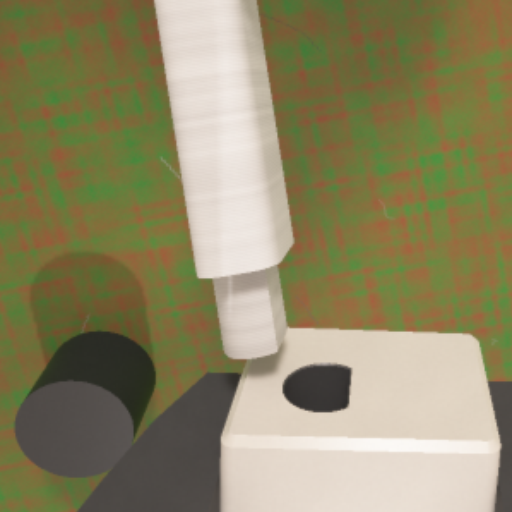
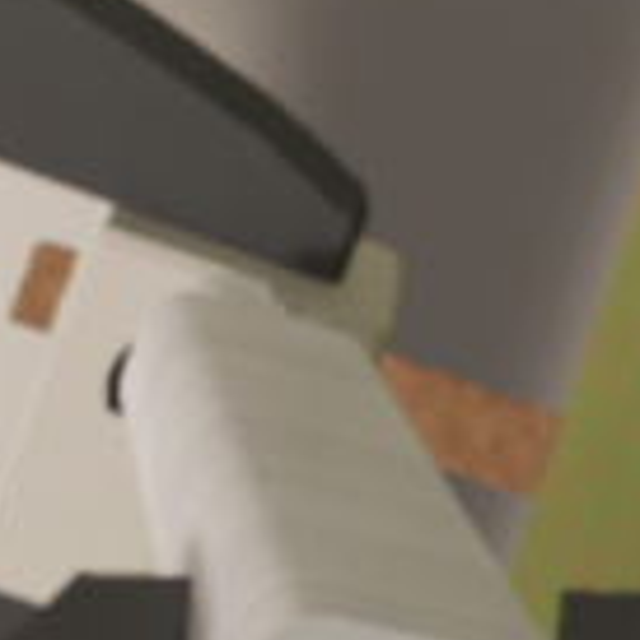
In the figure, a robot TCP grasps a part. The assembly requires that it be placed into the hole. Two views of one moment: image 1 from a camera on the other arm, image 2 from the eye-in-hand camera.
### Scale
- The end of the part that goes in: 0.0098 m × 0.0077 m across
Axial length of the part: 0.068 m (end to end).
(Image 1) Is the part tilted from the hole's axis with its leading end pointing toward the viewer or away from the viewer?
Toward
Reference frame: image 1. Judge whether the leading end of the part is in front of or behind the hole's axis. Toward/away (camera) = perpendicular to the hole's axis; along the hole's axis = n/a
Behind
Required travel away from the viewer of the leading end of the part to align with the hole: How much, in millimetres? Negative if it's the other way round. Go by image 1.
-3
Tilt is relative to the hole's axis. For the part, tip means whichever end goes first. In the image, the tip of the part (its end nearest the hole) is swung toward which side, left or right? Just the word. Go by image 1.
right
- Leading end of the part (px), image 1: (262, 345)
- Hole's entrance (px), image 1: (324, 386)
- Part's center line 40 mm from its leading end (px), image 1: (215, 46)
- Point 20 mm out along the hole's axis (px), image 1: (330, 243)
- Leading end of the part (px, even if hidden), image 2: (225, 332)
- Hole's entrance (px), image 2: (171, 393)
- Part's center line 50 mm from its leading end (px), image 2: (337, 593)
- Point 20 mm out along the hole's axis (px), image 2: (126, 520)
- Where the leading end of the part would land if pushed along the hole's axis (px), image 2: (233, 310)
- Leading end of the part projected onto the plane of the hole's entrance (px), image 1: (261, 374)
